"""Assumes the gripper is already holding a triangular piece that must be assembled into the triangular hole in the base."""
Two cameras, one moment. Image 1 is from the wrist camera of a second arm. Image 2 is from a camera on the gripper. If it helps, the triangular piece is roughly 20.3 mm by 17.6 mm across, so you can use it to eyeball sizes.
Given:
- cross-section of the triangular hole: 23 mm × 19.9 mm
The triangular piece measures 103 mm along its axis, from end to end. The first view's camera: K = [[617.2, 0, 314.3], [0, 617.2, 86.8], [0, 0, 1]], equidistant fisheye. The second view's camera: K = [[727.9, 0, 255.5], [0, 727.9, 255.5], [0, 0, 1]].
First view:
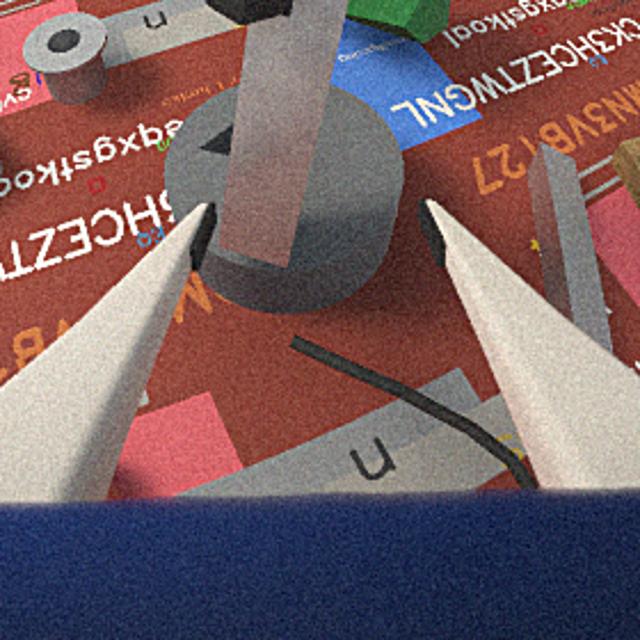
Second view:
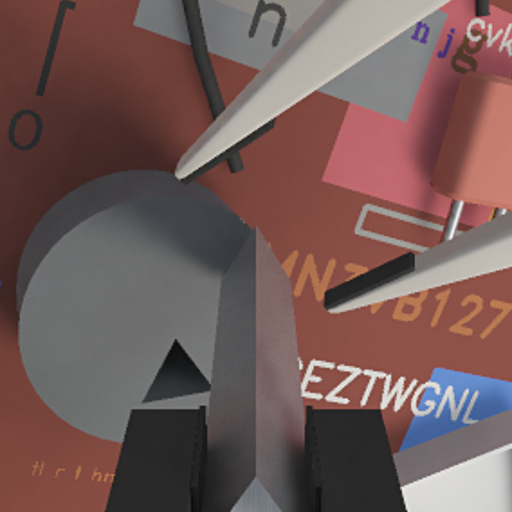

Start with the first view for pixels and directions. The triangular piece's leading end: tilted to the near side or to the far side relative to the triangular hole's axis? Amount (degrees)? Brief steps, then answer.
If it were straight, the triangular piece would be seen about 30° from end-on
It's seen about 45° from end-on
Its tail end leans 45 - 30 = 15° to the far side, so its leading end points to the near side
So: Near side, 15 degrees

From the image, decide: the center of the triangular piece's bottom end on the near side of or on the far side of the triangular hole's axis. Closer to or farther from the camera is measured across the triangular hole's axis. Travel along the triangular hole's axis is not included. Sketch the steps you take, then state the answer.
The first view: leading end at [257, 243], triangular hole at [236, 140]
The second view: leading end at [255, 262], triangular hole at [177, 377]
Let g be the gap along the axis, d the offset away from the first view's camera, and s the offset to the right in the first view
s ≈ 2.4 mm
In the first view it looks -30.3 mm out along the axis: 0.63 g + 0.77 d - 0.01 s = -30.3
In the second view it looks 33.6 mm across the axis (right is positive): -0.82 d - 0.58 s = 33.6
Solving: g = 4.1 mm, d = -42.7 mm
So: Near side

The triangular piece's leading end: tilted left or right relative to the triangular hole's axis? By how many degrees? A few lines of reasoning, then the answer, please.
Leading end at [257, 243]
50 mm back along its center line: [285, 98]
If it were straight, that would be at [245, 133]
The difference has a component of 45.8 px right
At about 4.31 px/mm, that's 45.8 / 4.31 = 10.6 mm
Its tail end leans asin(10.6 / 50) = 12° that way, so its leading end points left
So: Left, 12 degrees
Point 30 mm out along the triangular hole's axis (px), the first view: [229, 77]
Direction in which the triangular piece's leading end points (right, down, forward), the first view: [-0.18, 0.85, 0.50]
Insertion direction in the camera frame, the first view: [-0.02, 0.69, 0.72]
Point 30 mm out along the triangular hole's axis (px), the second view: [202, 432]
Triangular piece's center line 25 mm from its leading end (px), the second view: [255, 303]
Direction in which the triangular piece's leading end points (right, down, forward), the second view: [0.00, -0.41, 0.91]
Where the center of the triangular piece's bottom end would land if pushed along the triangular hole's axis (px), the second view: [251, 257]
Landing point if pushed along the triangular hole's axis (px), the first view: [258, 251]

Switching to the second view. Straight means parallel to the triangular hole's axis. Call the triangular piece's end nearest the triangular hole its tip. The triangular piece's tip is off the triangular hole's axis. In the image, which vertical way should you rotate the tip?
Down

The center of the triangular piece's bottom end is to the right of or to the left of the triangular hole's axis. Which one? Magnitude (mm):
Right, 23.3 mm
